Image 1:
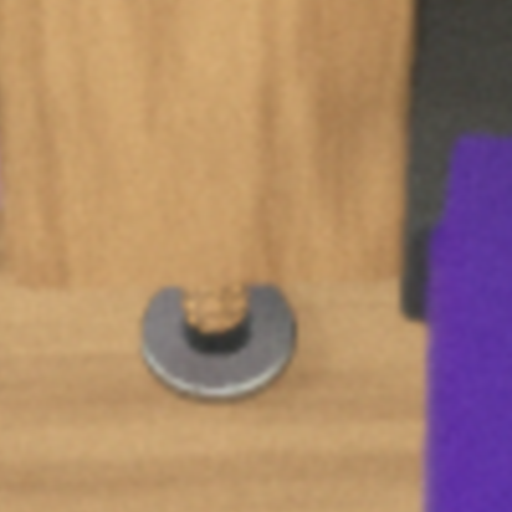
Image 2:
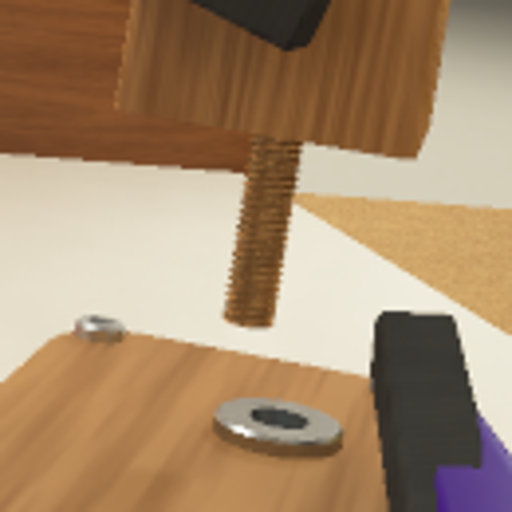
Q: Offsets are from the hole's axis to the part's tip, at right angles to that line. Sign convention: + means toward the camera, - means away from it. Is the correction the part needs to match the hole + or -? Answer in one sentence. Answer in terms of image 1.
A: The correction is -.
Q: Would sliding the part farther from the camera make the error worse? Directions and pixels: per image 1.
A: No
